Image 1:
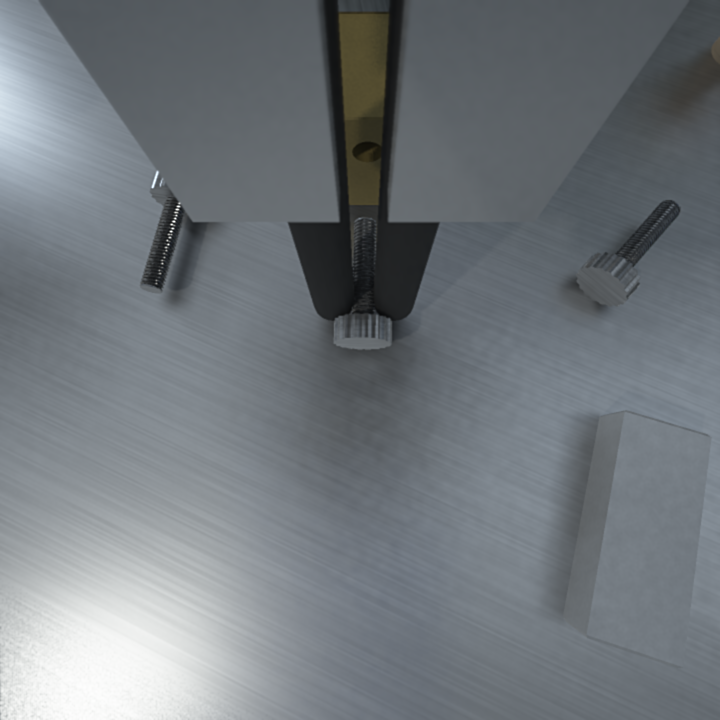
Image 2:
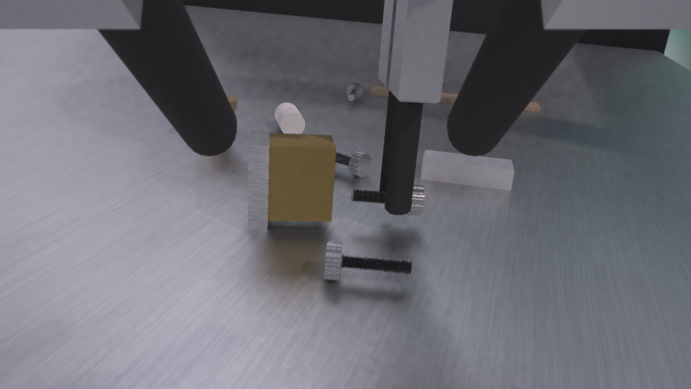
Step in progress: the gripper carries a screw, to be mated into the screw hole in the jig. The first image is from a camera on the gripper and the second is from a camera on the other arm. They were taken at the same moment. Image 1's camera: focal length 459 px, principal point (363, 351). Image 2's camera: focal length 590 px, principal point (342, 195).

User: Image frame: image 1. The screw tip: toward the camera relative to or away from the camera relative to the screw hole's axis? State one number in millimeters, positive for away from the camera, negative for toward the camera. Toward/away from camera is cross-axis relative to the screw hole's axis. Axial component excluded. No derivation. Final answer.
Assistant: 14.7

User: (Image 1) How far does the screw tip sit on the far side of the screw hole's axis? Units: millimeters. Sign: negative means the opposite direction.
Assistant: 14.7

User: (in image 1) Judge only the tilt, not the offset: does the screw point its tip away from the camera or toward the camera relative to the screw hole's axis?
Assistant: toward

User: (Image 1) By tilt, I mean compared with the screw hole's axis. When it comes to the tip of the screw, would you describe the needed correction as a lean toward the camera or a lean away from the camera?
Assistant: Away

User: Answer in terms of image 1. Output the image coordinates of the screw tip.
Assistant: (365, 222)

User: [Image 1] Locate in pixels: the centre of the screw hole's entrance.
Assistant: (367, 152)

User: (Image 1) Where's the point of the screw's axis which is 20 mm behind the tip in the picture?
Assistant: (363, 295)

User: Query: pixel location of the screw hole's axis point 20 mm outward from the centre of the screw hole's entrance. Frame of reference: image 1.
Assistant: (367, 229)

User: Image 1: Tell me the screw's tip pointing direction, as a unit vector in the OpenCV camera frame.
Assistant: [0.02, -0.98, 0.20]

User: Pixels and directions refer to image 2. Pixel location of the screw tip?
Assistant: (351, 195)

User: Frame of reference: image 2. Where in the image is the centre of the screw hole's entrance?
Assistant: (332, 163)

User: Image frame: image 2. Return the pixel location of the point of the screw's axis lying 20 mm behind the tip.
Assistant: (394, 198)

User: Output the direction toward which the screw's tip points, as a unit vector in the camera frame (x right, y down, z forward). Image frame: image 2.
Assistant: [-0.99, -0.08, -0.12]

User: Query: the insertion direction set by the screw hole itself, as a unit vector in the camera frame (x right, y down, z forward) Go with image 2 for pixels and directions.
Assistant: [-0.99, -0.02, -0.13]

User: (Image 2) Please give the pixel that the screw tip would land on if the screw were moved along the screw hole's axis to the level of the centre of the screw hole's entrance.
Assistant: (330, 194)

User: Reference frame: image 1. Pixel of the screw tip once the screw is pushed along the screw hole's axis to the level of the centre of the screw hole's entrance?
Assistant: (365, 188)

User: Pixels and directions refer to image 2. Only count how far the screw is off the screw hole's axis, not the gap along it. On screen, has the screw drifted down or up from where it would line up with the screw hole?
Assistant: Down
